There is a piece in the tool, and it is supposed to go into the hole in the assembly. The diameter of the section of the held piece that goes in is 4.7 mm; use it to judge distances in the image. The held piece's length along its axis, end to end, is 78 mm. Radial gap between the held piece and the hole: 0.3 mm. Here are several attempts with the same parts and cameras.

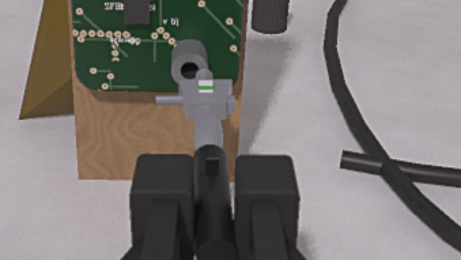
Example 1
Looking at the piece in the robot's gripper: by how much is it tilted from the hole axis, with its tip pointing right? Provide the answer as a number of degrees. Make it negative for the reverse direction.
0.0
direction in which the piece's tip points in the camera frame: [-0.04, -0.50, 0.86]
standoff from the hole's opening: 3 mm

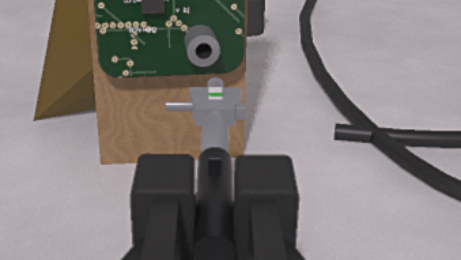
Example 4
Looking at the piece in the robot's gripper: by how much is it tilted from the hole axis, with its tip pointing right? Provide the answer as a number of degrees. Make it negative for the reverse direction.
7.3
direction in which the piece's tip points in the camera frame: [0.01, -0.47, 0.88]
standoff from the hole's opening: 29 mm
